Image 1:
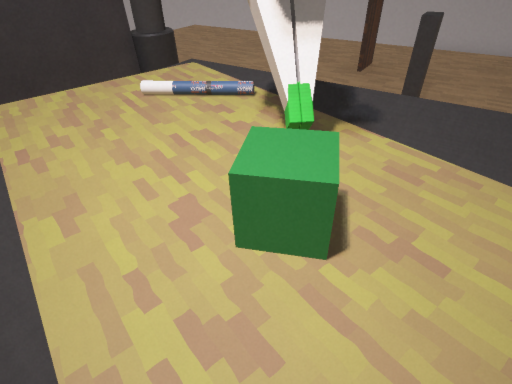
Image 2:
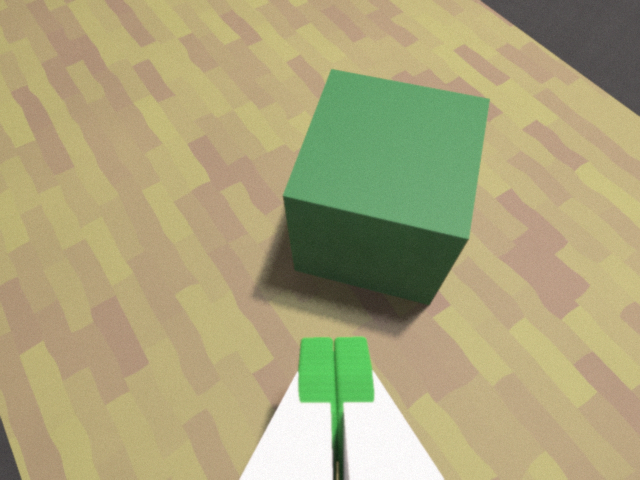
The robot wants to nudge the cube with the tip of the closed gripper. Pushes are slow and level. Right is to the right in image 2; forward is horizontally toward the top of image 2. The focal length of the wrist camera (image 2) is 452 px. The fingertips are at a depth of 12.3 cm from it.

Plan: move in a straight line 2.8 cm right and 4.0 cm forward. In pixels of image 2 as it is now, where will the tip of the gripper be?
[420, 238]

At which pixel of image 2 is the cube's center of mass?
[382, 192]

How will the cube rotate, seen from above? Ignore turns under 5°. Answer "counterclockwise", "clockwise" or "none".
counterclockwise

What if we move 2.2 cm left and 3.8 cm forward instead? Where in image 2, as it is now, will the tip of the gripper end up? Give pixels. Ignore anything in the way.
[260, 244]

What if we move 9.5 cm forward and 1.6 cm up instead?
[330, 76]

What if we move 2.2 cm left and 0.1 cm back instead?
[253, 374]
